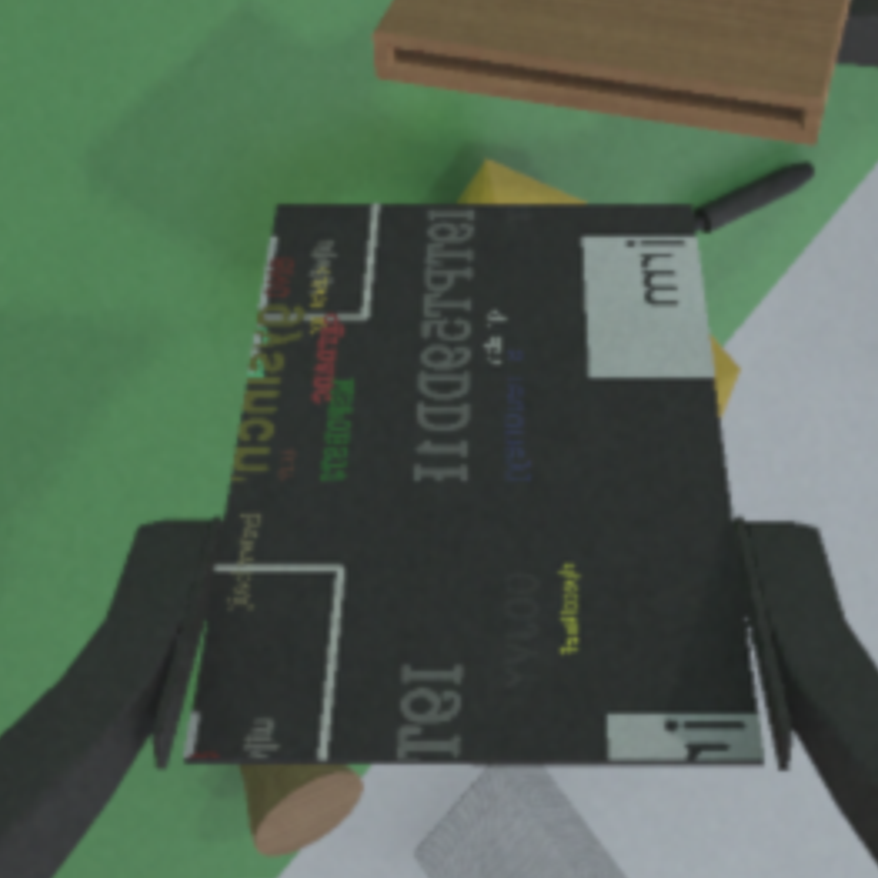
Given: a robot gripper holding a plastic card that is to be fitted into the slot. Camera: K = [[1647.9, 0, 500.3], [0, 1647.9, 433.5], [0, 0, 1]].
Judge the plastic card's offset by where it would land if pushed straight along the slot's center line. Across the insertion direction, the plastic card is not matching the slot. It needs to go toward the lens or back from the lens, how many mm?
Toward the lens, 11.2 mm.
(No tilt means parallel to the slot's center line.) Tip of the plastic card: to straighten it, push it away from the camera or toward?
Toward
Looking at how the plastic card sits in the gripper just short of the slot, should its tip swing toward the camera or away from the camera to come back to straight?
Its tip should swing 5.8° toward the camera.
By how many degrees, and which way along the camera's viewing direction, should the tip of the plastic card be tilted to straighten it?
5.8° toward the camera
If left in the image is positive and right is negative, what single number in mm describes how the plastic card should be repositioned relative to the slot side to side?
-6.7 mm
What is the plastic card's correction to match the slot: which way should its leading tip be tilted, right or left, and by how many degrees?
Right, 13.9 degrees
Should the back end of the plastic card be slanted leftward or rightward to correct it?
It should be slanted leftward.
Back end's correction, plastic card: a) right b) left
b
